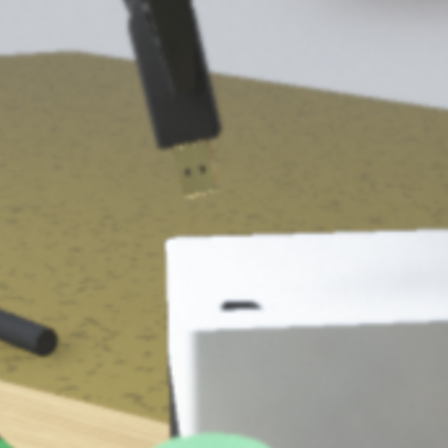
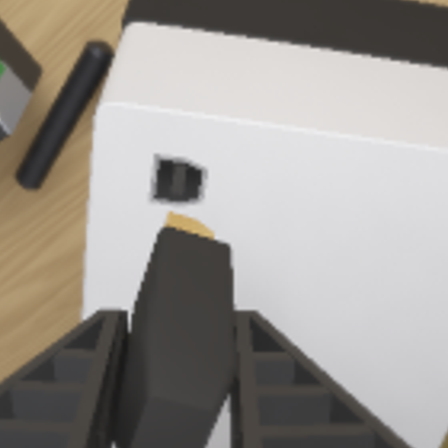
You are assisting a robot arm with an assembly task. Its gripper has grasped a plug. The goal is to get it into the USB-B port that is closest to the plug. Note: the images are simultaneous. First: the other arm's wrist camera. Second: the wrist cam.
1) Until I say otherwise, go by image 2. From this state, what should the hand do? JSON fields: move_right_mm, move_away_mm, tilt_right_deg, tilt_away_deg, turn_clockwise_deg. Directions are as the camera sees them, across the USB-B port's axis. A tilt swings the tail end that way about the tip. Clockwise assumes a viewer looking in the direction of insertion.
{"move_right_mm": -2.1, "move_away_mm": 8.3, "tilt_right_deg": -1, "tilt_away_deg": 12, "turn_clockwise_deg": -10}
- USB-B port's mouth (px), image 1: [240, 305]
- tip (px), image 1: [202, 191]
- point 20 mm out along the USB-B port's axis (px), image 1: [239, 223]
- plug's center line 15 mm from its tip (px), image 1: [187, 128]
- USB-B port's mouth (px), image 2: [178, 182]
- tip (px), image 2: [184, 240]
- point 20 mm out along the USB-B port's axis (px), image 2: [169, 251]
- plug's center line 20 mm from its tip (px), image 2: [179, 309]
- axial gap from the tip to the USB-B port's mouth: 27.5 mm
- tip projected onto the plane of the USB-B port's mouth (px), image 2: [195, 144]
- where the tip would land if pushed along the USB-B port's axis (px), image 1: [204, 304]
